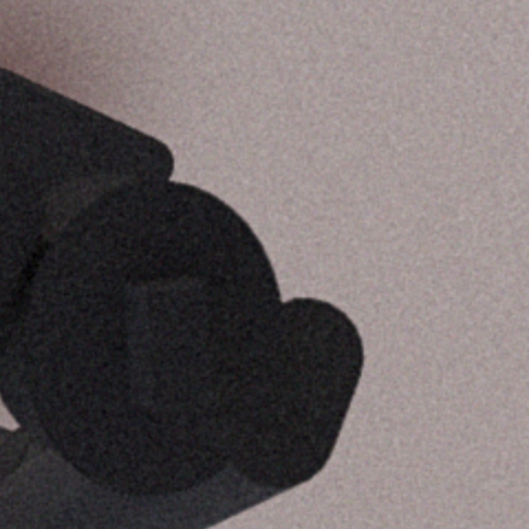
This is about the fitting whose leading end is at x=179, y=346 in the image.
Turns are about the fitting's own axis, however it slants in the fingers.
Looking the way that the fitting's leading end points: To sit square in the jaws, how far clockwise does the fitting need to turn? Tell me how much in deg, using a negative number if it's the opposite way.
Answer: -32

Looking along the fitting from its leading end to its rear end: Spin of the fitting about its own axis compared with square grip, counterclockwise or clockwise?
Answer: Counterclockwise

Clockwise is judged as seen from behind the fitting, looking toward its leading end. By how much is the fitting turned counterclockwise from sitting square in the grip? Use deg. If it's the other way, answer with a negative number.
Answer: -32

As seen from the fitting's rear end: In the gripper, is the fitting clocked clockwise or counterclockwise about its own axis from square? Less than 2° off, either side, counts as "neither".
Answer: Clockwise
